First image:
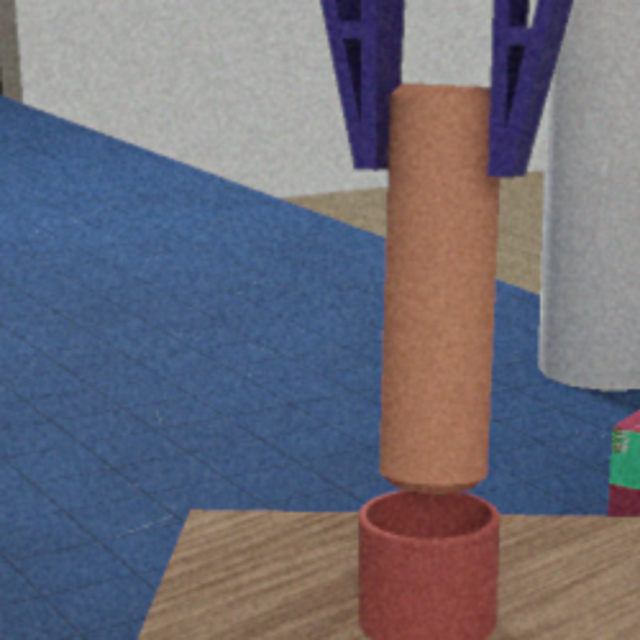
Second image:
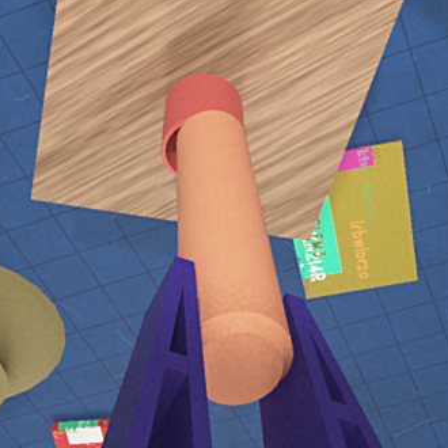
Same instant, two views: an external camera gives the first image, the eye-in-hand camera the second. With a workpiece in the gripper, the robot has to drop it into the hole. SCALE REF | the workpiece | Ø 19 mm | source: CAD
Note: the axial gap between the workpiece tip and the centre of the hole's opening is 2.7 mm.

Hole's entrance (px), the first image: (429, 513)
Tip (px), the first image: (433, 483)
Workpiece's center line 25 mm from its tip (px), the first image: (438, 343)
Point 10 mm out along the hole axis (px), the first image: (429, 459)
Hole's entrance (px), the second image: (203, 151)
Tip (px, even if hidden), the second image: (211, 137)
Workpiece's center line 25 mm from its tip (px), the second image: (217, 196)
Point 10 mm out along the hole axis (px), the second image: (203, 177)
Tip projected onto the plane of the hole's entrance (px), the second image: (211, 131)
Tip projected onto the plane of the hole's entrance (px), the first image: (432, 497)
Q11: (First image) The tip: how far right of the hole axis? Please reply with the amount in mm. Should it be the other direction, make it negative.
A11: 0.6
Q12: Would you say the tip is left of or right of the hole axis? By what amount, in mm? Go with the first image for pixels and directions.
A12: 0.6 mm right
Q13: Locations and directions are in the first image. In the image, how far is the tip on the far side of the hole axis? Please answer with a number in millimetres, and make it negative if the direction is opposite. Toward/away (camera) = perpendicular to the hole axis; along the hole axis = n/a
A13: 7.5
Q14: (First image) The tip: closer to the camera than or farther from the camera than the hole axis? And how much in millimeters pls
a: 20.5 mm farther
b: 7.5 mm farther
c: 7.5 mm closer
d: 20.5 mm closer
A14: b
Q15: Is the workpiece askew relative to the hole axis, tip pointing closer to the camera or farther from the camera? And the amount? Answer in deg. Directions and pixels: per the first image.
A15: 8 degrees closer
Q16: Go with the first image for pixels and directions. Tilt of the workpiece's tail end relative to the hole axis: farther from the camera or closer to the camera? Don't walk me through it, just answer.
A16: Farther
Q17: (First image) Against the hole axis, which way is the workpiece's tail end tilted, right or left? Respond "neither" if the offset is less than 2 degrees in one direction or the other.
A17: neither
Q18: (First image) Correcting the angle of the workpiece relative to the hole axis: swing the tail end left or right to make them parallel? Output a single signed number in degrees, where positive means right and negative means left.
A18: -1
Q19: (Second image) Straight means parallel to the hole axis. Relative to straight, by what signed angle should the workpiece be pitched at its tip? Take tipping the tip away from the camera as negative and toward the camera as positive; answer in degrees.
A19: +8°
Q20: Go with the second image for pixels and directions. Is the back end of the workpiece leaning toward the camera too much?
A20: Yes
